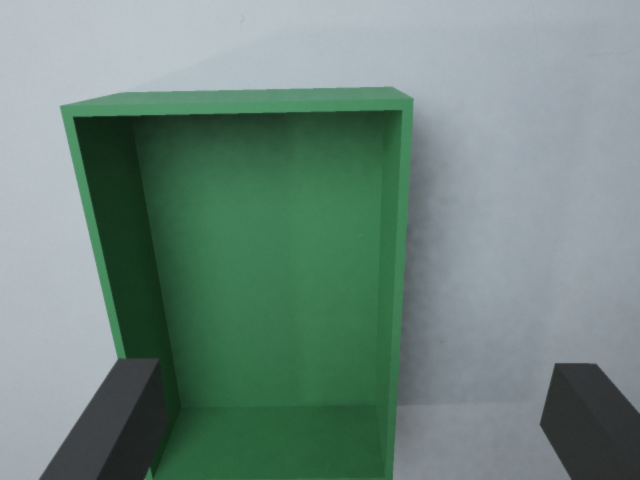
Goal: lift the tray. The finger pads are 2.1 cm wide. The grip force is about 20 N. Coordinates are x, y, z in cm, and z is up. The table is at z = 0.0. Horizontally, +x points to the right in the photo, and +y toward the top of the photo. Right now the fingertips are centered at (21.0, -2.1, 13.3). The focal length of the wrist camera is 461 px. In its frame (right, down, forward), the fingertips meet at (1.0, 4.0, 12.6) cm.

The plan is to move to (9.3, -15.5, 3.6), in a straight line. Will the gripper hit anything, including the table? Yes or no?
Yes

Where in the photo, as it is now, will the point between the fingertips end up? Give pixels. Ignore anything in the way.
(135, 458)

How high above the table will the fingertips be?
3.6 cm
